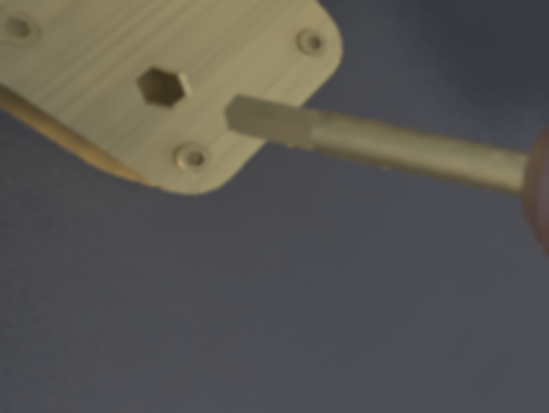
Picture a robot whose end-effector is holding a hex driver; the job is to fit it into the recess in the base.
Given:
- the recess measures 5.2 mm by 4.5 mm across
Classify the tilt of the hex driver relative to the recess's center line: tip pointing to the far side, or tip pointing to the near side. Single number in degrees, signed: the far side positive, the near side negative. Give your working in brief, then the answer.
Tip at [239, 114]
30 mm back along its center line: [502, 170]
If it were straight, that would be at [433, 155]
The difference has a component of 84.8 px to the far side
At about 7.89 px/mm, that's 84.8 / 7.89 = 10.7 mm
Its back end leans asin(10.7 / 30) = 21° that way, so its tip points to the near side
So: -21
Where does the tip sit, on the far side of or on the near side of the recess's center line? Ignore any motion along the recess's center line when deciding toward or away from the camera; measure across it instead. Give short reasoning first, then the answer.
Tip at [239, 114], recess at [165, 88]
Gap along the axis ≈ 26.6 mm
Pushed straight in, it lands at [112, 88]
Its miss has a component of 52.6 px to the near side
Scale that way ≈ 10.0 px/mm
Offset = 52.6 / 10.0 = 5.3 mm
So: near side
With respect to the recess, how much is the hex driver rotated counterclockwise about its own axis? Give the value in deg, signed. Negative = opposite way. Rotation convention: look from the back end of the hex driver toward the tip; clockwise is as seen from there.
-2
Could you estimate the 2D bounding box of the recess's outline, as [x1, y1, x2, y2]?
[141, 69, 187, 107]
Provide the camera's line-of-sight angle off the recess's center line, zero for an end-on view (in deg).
24
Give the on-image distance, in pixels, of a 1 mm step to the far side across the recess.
9.4
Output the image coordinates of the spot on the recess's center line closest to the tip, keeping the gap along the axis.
[291, 113]
